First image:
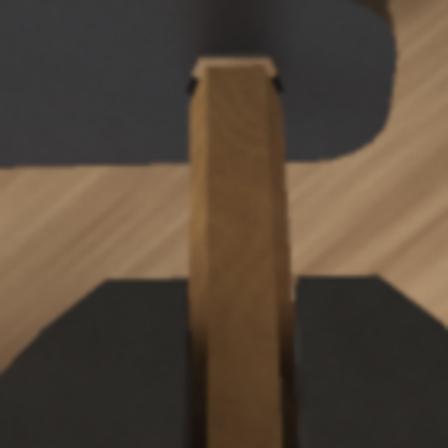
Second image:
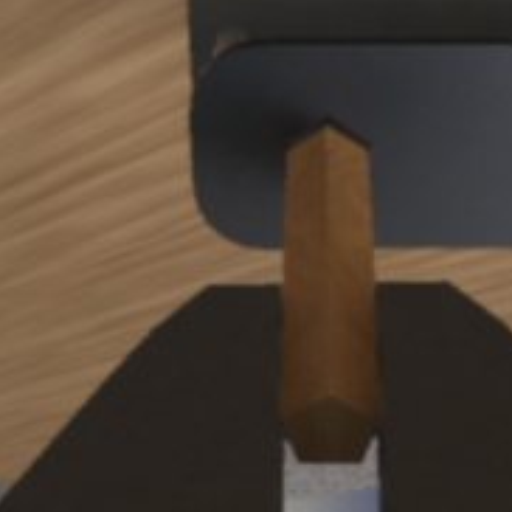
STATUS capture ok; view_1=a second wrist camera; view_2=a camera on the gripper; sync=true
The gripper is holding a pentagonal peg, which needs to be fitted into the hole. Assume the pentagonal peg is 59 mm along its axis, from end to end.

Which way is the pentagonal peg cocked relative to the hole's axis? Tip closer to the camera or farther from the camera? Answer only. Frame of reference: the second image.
closer
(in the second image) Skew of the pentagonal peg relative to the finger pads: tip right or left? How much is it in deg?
0°
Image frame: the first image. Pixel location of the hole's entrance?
[234, 80]
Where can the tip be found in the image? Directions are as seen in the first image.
[235, 93]
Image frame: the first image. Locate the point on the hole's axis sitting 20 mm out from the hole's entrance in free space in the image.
[237, 208]
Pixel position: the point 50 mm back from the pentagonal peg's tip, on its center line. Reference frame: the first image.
[244, 417]
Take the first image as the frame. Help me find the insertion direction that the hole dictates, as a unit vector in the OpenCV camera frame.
[0.01, -0.88, 0.47]
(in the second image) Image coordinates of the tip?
[327, 161]
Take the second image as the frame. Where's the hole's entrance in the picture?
[327, 156]
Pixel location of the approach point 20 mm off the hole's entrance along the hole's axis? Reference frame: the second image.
[329, 212]
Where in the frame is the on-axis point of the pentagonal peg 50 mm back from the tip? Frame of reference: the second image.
[329, 382]
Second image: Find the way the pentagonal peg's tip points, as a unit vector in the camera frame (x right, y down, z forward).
[0.04, -0.65, 0.76]
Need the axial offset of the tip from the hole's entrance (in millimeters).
2 mm
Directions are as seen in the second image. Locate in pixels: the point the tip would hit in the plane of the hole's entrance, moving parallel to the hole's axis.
[327, 156]
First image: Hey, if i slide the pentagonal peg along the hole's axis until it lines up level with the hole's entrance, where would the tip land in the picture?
[235, 81]
